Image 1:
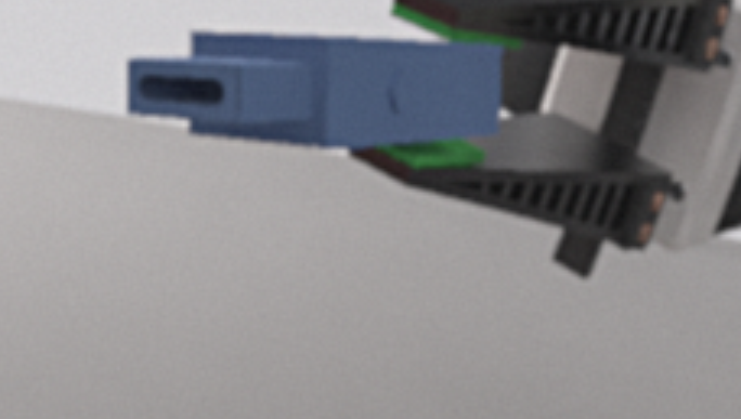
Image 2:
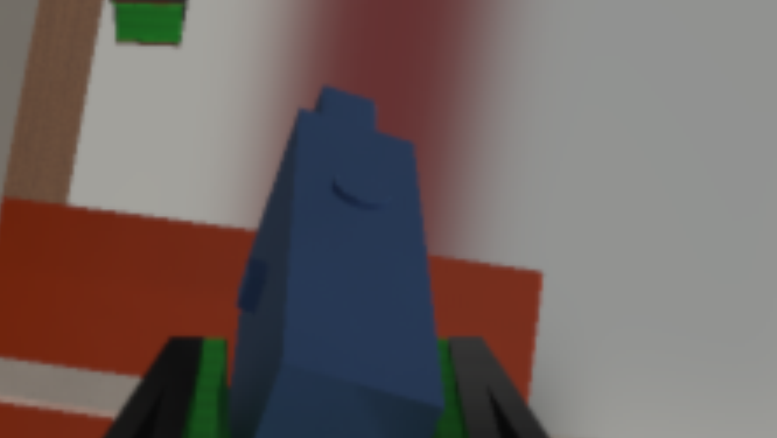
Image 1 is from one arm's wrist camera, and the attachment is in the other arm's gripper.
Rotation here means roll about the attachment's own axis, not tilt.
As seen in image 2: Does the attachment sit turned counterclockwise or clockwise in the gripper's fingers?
clockwise

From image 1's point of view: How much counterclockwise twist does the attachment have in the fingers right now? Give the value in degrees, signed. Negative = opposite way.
18

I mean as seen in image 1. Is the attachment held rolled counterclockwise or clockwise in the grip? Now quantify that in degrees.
18° counterclockwise

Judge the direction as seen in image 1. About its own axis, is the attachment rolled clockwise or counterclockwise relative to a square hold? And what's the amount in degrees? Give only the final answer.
18° counterclockwise
